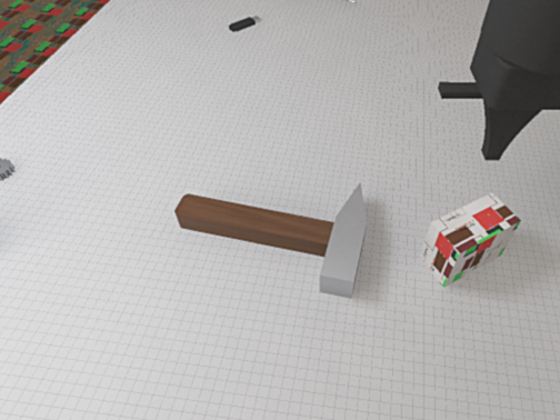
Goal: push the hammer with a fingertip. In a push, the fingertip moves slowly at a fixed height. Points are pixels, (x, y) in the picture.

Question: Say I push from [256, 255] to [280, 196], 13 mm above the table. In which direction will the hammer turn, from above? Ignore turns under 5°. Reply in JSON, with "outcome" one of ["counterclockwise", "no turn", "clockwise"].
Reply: {"outcome": "clockwise"}
